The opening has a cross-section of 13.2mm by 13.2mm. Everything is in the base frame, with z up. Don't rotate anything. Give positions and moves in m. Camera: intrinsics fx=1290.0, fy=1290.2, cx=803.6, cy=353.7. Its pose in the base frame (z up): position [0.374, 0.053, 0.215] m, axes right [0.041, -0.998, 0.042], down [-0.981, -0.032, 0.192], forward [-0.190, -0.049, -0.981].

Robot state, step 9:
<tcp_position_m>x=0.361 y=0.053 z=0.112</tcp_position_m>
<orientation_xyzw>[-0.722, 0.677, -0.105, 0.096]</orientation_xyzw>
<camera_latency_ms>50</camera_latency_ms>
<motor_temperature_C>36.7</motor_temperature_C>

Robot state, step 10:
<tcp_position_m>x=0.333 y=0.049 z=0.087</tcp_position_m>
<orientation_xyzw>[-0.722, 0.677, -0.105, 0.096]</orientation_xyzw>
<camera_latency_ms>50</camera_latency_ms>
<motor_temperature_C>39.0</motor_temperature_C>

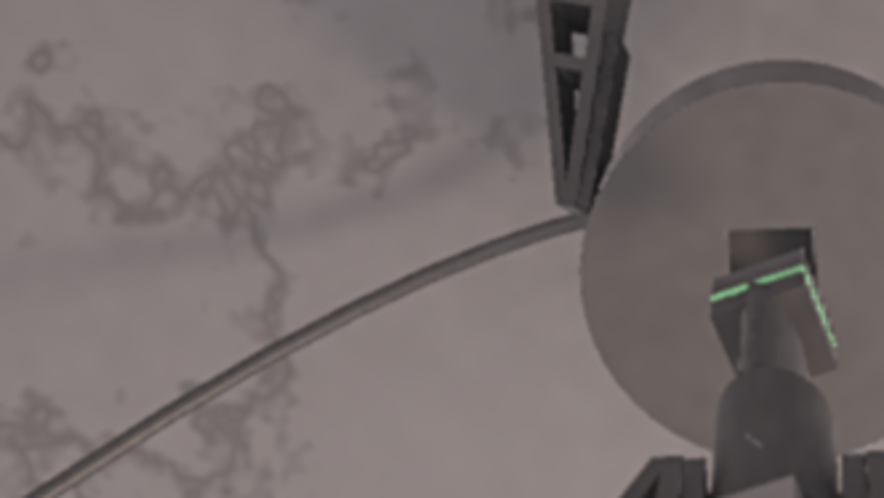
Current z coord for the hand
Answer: 0.087

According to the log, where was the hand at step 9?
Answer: x=0.361 y=0.053 z=0.112

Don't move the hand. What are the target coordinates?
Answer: x=0.333 y=0.049 z=0.087

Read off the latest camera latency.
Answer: 50 ms
